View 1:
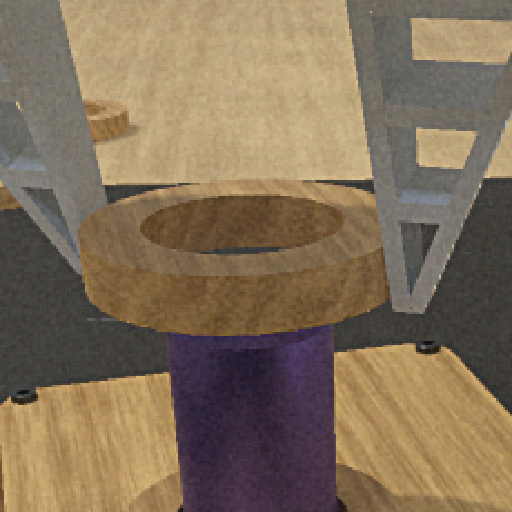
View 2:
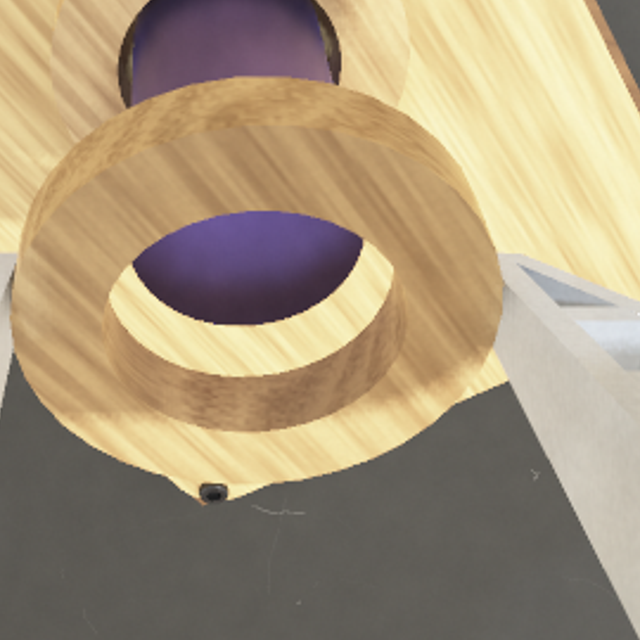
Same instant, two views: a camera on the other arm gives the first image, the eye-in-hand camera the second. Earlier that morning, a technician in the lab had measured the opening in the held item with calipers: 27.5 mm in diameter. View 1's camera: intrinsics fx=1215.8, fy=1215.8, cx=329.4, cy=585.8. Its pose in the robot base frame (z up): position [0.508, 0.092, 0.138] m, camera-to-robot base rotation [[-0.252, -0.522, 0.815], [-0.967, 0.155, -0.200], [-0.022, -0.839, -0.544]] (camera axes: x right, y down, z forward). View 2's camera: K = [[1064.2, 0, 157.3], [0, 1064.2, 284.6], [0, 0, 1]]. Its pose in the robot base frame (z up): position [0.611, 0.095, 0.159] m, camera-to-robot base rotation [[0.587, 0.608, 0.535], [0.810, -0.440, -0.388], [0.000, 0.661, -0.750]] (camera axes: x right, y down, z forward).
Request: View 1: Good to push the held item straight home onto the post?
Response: Yes. It's lined up and straight, so guide it straight on.
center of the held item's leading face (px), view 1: (245, 277)
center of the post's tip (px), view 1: (249, 318)
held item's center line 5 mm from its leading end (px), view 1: (243, 241)
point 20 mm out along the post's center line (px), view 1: (240, 172)
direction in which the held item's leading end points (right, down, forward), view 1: [0.02, 0.84, 0.54]
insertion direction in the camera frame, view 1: [0.02, 0.84, 0.54]
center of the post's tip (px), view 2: (245, 240)
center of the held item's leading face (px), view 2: (249, 276)
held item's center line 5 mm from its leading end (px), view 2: (252, 312)
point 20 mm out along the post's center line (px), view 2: (260, 387)
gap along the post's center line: 6.0 mm
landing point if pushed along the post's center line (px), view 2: (245, 237)
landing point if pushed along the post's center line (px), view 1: (248, 318)

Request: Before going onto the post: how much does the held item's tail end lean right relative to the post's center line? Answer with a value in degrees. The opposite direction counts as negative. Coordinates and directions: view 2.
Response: 0
